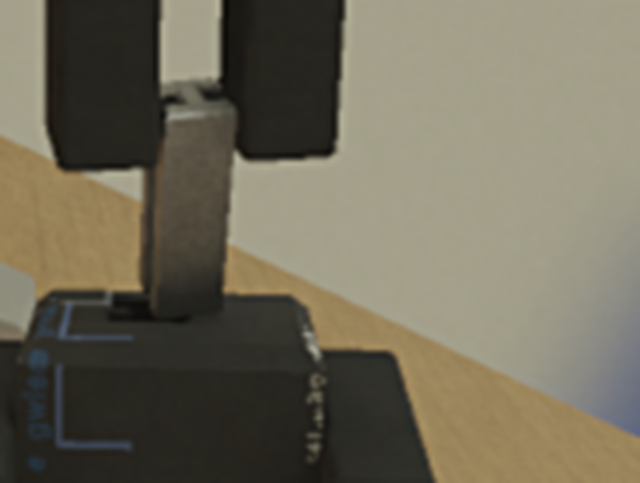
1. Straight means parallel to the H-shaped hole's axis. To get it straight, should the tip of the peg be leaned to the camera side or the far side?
Lean it 19° to the camera side.

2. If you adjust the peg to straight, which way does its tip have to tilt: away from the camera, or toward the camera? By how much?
Toward the camera, 19 degrees

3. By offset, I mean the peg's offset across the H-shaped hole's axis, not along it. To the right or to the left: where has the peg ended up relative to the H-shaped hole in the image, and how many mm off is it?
To the right, 3.5 mm

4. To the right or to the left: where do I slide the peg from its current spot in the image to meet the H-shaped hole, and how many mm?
To the left, 3.5 mm

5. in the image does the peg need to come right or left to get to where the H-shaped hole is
left

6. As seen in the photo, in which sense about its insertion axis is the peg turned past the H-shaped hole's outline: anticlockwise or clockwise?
anticlockwise

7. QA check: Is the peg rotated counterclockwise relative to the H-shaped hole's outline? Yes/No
Yes
